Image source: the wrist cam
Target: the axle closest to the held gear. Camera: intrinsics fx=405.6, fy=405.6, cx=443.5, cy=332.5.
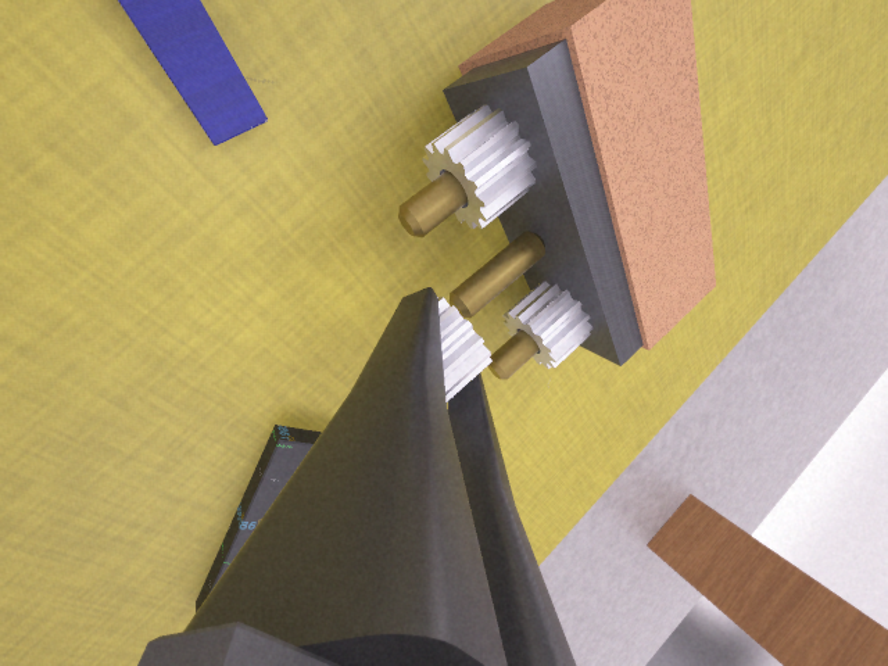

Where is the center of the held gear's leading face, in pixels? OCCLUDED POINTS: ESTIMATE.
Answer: (461, 328)
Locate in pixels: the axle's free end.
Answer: (456, 309)
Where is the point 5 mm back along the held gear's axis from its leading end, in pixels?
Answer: (450, 338)
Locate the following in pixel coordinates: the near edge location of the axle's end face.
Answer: (458, 307)
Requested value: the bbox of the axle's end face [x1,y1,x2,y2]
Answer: [449, 300, 463, 317]
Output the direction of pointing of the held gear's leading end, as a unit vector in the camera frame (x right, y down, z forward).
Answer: [0.75, -0.64, 0.18]
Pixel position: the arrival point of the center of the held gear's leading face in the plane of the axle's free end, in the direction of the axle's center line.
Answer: (471, 320)
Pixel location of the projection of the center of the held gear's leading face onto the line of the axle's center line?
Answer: (446, 317)
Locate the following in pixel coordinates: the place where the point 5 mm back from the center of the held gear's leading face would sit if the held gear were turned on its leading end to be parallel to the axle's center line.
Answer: (449, 338)
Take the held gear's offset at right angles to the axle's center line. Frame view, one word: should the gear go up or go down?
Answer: up
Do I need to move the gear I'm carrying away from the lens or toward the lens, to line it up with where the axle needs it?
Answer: I need to move it away from the lens.
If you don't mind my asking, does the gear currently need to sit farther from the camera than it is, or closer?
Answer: farther
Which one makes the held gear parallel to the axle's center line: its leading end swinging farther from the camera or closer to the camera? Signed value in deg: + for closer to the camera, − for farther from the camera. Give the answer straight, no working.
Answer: 0.2
